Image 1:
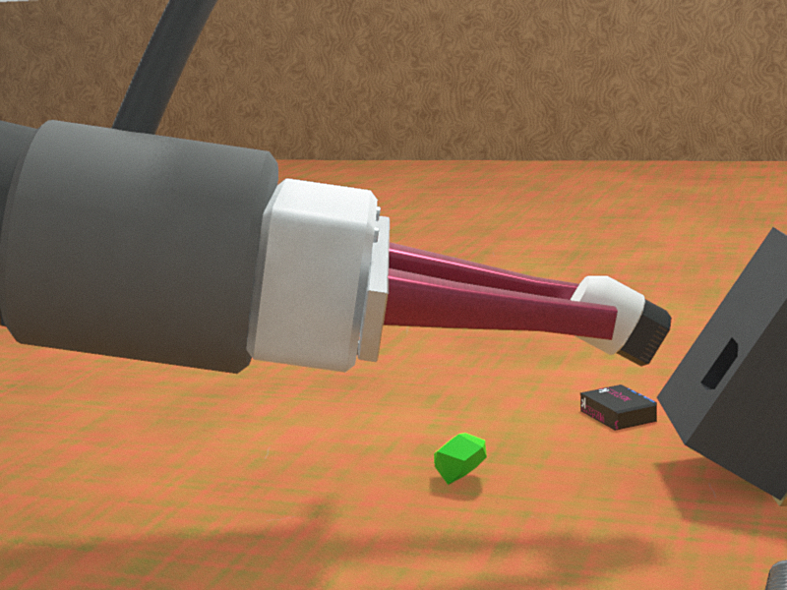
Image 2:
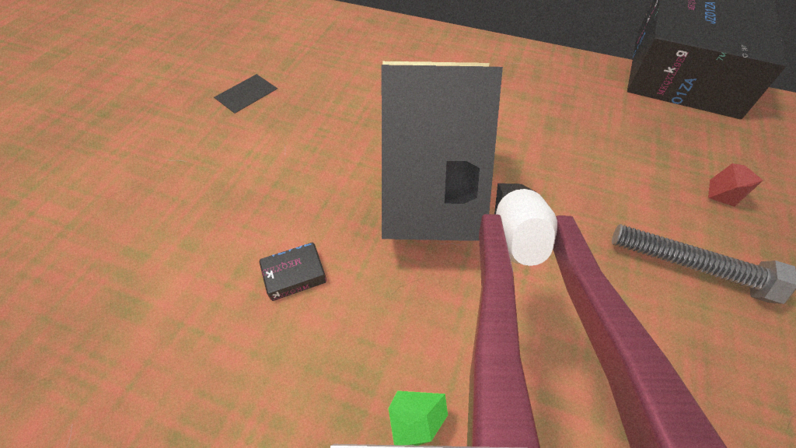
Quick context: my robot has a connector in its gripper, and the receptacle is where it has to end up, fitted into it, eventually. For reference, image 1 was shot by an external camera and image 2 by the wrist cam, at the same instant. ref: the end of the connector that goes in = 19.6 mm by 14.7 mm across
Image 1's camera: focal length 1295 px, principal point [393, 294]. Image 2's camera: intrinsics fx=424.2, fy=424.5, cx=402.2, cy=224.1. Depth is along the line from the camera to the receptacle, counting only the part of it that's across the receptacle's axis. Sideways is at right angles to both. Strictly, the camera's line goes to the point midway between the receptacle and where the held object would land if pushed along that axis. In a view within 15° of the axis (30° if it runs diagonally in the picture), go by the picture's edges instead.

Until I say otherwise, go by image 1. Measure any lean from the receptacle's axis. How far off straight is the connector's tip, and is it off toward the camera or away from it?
2.3°, toward the camera
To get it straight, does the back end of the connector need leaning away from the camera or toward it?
Toward the camera
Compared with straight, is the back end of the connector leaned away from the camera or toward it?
Away from the camera
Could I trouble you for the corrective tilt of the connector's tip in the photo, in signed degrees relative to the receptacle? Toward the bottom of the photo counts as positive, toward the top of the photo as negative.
+2.3°
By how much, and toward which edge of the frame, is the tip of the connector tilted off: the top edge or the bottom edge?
2.3° toward the top edge
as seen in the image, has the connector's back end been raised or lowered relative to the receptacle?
it's been lowered.
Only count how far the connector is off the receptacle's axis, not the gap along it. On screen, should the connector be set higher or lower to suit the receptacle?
higher
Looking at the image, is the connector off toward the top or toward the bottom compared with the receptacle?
It's off toward the bottom of the image.
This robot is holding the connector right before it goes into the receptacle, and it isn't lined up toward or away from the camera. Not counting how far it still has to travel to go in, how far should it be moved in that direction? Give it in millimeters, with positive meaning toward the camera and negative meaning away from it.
-16 mm
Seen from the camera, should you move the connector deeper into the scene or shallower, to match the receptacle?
Deeper
